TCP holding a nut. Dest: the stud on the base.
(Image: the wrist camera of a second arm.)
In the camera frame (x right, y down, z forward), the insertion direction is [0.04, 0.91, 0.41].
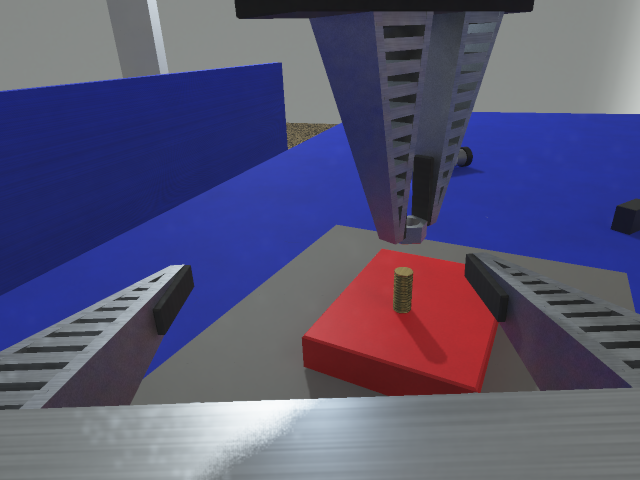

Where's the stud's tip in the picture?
(403, 270)

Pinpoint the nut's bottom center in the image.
(407, 237)

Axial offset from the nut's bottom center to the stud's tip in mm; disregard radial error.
15.2 mm

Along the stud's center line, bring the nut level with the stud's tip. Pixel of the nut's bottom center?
(405, 271)

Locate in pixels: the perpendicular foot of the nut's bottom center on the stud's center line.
(405, 237)

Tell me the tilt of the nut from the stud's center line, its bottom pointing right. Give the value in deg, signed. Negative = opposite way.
-0.8
